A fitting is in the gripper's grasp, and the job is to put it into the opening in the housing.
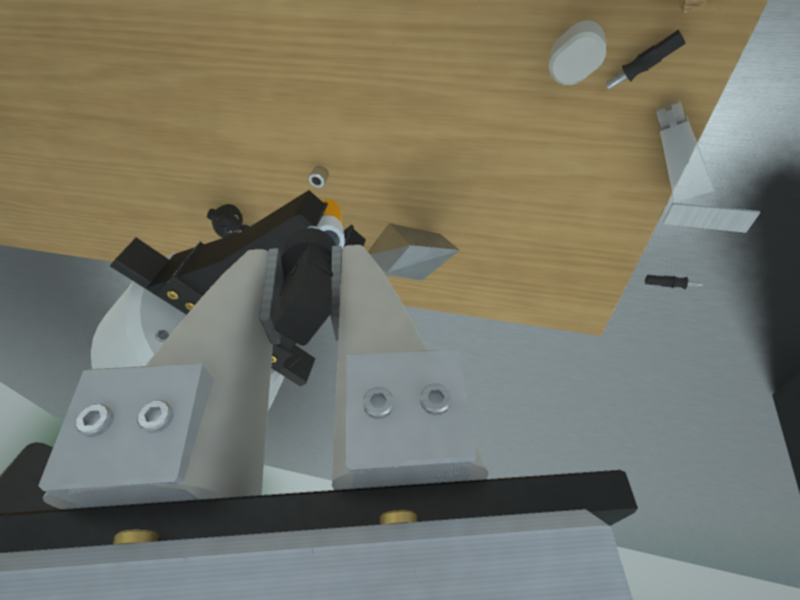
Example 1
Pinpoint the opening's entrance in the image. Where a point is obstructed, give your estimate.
(328, 241)
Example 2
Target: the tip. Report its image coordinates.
(312, 237)
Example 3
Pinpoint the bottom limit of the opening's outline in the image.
(329, 252)
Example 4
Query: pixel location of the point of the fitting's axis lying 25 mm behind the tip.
(309, 268)
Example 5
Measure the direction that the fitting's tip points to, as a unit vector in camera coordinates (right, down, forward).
[-0.15, -0.40, 0.91]
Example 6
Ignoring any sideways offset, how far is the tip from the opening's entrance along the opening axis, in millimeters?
22.5 mm
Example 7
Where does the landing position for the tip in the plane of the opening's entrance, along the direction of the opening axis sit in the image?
(314, 219)
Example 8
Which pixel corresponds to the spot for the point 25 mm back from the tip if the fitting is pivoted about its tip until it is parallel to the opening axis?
(309, 266)
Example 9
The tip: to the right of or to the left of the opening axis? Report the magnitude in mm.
Left, 3.9 mm
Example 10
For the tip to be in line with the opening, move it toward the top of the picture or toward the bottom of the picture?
Down
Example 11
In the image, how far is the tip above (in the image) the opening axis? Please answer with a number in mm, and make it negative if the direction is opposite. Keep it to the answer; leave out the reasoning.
7.5
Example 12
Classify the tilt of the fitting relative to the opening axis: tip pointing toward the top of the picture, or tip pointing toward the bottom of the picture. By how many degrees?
Up, 1°
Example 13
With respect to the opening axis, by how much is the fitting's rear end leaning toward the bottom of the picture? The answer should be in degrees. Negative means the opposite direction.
1
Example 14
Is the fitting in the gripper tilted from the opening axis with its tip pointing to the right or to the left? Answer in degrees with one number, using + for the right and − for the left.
0
